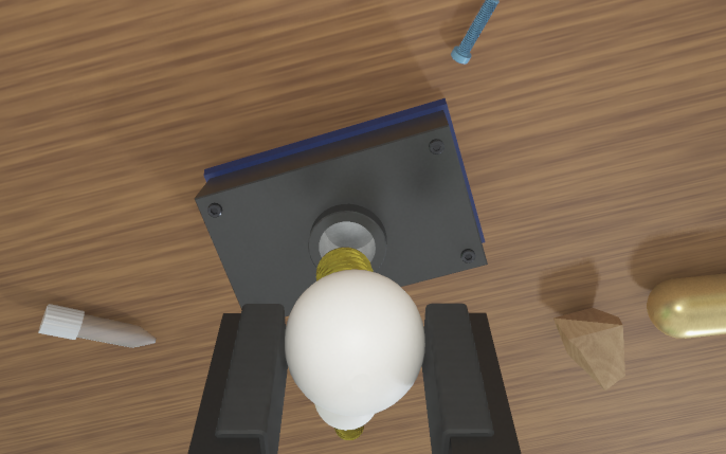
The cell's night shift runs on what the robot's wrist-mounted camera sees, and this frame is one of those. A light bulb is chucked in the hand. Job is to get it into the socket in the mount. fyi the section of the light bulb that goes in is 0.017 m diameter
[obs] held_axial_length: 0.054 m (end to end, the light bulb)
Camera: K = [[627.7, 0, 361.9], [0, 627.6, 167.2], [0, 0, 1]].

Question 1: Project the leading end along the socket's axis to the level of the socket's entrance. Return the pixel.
[347, 246]

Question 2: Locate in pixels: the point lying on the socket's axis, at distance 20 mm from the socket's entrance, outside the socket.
[343, 278]

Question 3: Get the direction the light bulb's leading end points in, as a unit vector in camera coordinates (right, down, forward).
[-0.10, -0.28, 0.95]

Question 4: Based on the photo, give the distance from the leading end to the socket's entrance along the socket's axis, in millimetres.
17 mm

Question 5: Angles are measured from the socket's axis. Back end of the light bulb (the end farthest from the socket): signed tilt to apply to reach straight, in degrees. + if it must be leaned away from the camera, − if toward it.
3°

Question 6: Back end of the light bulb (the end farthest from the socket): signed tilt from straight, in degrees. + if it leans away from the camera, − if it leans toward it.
-3°

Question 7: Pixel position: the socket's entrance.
[347, 247]

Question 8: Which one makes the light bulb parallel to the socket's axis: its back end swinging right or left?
Left

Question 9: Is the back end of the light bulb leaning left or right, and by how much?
Right, 7°

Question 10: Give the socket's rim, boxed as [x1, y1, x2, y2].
[319, 221, 375, 272]

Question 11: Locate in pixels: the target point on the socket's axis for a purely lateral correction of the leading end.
[343, 272]

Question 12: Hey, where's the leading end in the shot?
[343, 271]

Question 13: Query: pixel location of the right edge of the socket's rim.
[375, 251]

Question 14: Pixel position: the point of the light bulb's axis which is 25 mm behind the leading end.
[350, 314]

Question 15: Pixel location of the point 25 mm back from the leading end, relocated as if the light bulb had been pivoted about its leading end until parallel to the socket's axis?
[337, 318]

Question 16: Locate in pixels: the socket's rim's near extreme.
[350, 221]
